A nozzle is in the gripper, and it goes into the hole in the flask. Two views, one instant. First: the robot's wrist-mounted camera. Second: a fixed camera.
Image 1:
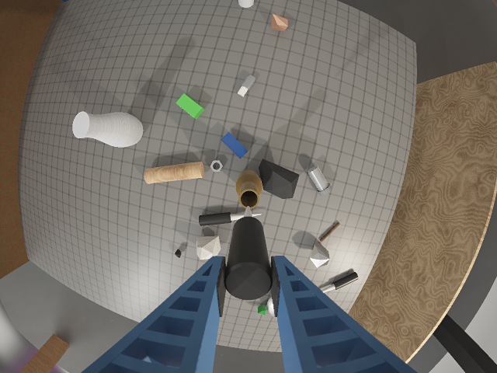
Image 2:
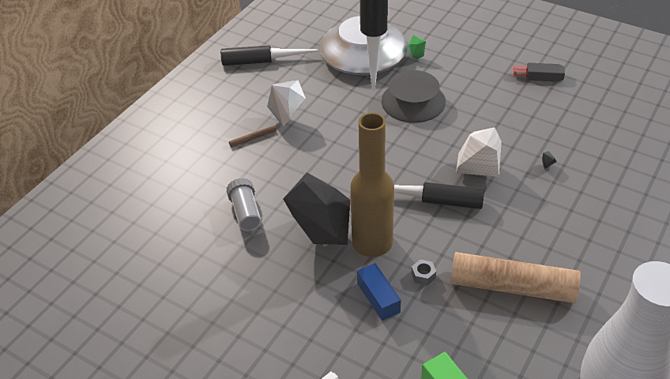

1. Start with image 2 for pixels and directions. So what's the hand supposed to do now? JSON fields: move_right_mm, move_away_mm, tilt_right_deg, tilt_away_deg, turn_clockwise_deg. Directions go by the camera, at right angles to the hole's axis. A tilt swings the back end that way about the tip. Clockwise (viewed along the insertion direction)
{"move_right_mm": -1.2, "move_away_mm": 0.4, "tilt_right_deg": 0, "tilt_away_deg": -1, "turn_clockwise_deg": 0}
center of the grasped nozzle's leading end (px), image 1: [248, 207]
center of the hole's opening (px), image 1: [249, 199]
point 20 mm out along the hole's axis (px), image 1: [249, 203]
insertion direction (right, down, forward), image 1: [-0.01, -0.18, 0.98]
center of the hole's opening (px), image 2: [372, 121]
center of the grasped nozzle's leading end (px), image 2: [373, 89]
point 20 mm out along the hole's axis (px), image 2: [371, 101]
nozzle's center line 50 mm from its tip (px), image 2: [373, 35]
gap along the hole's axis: 32.7 mm
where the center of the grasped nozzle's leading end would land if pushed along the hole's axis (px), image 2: [373, 121]
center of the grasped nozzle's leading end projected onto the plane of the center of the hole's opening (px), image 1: [248, 199]
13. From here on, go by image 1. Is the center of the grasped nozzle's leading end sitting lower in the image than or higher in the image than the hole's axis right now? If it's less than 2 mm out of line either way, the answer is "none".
none
